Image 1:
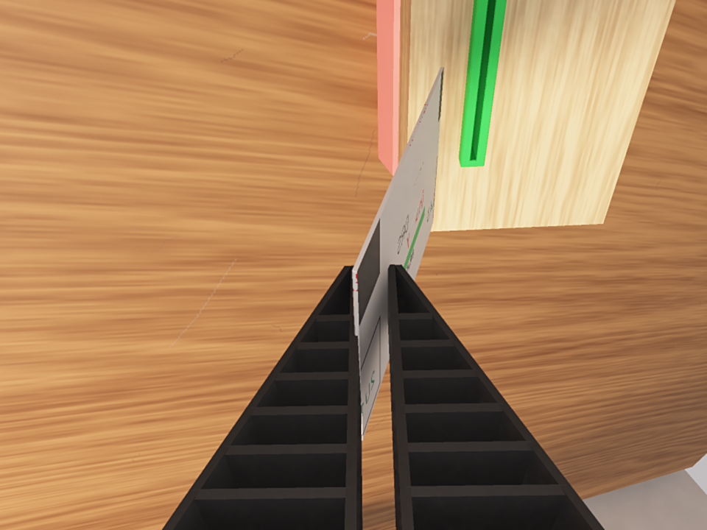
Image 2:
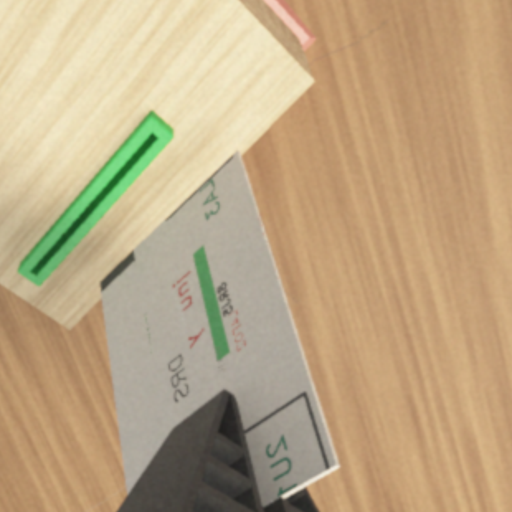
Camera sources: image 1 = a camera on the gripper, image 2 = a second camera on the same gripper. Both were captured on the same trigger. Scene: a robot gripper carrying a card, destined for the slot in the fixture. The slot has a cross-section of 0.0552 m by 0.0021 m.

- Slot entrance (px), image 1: (482, 85)
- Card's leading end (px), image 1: (436, 151)
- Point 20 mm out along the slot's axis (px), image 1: (494, 123)
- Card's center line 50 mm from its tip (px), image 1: (398, 256)
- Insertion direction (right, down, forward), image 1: [-0.03, -0.72, 0.70]
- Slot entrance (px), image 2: (89, 209)
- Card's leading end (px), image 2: (164, 221)
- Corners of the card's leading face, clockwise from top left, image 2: (102, 278), (232, 153), (235, 154), (105, 279)
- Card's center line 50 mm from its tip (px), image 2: (196, 377)
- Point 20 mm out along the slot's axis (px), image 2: (80, 246)
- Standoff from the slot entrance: 10.6 mm
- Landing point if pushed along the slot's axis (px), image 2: (165, 202)
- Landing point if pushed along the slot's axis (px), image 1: (432, 131)

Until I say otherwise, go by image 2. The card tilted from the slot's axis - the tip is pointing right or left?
Left

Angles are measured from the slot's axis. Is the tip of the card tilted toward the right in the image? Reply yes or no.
no

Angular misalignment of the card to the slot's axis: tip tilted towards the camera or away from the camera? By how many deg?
Towards, 13°

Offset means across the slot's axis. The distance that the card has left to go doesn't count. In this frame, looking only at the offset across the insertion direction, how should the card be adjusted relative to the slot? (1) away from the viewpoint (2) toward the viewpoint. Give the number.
1

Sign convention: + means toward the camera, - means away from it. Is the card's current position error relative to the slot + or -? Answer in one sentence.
The error is +.

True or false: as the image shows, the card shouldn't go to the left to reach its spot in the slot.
False

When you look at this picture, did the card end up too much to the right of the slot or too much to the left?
right

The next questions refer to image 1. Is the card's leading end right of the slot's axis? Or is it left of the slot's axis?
Left
